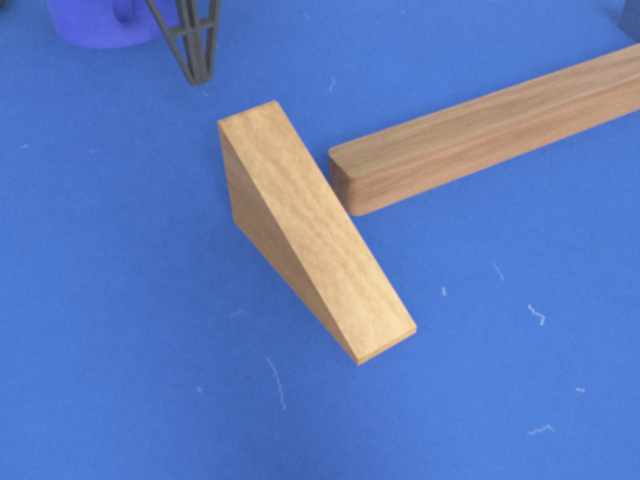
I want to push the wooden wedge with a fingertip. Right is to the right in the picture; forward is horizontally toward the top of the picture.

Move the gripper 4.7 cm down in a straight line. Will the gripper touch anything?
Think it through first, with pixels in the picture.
Path of the gripper's tip: (200, 81) to (216, 174)
Height above the table: 3.9 cm to -0.7 cm
After 4.1 cm, a finger hits the table at (216, 165).
Answer: Yes
